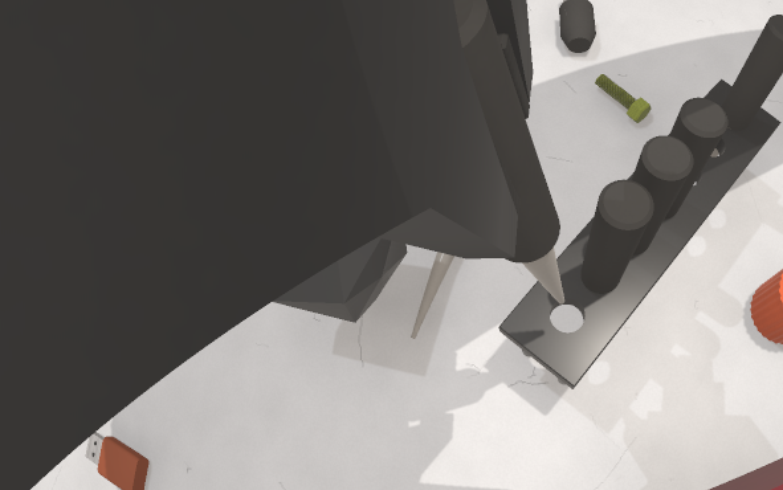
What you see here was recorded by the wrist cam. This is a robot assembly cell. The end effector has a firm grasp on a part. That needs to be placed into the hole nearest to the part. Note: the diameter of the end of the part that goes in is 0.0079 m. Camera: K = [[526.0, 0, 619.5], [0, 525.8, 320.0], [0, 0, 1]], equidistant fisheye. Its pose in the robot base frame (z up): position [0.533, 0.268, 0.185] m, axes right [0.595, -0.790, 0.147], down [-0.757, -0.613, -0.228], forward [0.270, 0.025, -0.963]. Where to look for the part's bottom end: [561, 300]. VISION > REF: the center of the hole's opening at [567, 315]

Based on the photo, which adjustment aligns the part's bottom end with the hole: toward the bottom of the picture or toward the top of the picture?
up

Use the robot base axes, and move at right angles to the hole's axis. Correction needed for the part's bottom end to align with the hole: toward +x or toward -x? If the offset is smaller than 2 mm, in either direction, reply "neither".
+x

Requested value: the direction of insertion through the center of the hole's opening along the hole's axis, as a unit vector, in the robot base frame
[0.00, 0.00, -1.00]

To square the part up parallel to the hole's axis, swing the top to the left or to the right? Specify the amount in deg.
10.4 degrees right

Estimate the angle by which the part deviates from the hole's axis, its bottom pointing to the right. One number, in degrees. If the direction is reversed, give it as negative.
10.4
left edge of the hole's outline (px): [549, 314]

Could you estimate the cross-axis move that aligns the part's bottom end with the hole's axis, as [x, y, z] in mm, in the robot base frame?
[3.3, -0.7, 0.0]
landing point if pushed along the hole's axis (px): [558, 322]

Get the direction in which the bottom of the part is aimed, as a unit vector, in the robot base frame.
[0.10, -0.15, -0.98]

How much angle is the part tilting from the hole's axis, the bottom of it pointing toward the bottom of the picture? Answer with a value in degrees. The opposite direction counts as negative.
0.4
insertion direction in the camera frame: [-0.15, 0.23, 0.96]
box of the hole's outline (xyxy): [549, 298, 585, 332]
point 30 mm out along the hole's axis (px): [574, 283]

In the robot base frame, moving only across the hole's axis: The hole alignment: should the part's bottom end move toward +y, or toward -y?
-y
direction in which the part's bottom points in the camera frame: [0.03, 0.24, 0.97]
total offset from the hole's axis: 3.3 mm
